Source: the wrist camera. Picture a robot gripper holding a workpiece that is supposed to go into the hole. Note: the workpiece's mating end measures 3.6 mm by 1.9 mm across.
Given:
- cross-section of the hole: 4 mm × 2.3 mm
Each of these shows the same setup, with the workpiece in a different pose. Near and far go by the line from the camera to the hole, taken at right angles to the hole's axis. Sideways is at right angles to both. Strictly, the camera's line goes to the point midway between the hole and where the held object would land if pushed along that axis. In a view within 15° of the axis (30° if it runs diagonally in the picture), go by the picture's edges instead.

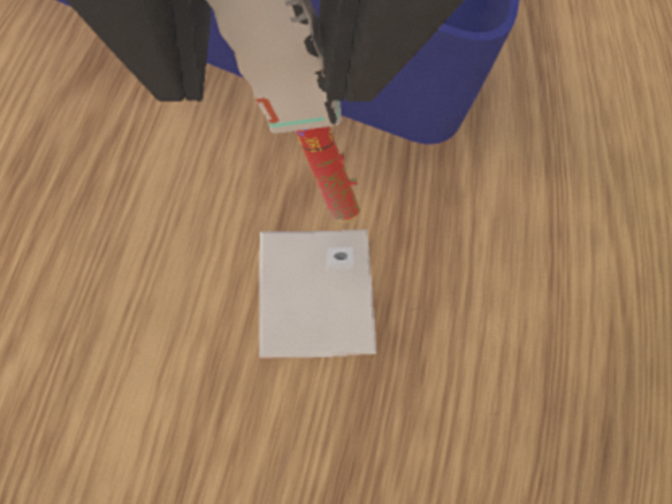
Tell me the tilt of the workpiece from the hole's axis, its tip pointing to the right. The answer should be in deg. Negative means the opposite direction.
13.1

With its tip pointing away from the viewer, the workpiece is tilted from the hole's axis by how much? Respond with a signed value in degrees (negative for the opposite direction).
6.3
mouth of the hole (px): (341, 256)
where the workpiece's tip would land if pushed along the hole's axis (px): (333, 254)

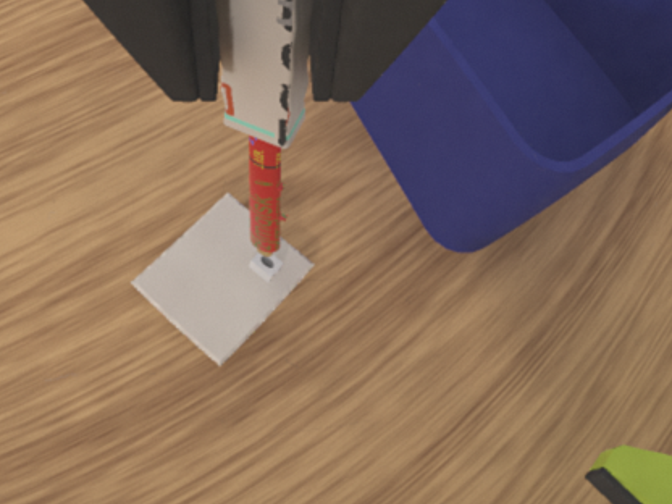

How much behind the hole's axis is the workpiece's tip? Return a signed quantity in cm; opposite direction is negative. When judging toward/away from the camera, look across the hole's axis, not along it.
-0.32

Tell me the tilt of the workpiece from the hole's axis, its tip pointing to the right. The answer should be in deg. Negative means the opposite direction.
7.9

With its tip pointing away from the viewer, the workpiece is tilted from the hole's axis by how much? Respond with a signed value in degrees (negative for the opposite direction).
-3.4
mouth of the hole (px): (267, 262)
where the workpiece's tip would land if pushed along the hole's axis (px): (257, 271)
